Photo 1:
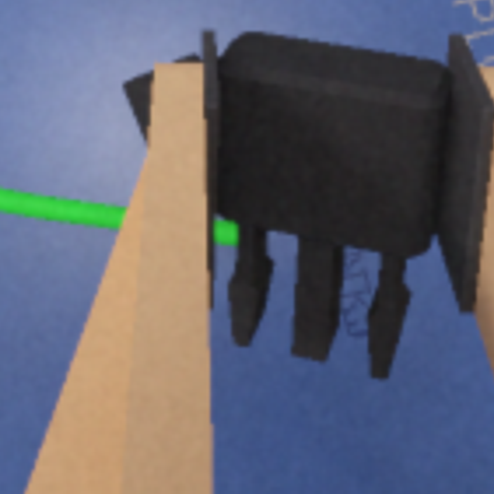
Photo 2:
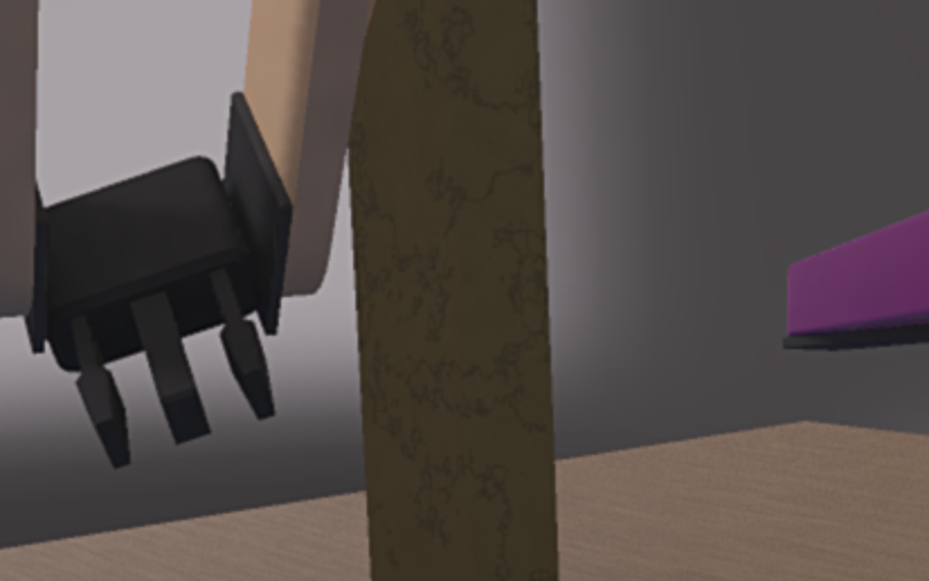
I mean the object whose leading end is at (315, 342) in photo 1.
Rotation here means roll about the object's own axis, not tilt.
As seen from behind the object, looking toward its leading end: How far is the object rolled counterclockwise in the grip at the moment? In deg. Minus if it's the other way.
-19

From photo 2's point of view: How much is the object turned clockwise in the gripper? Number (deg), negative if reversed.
-19

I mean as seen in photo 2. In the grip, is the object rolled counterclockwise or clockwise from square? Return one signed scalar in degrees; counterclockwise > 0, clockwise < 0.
+19
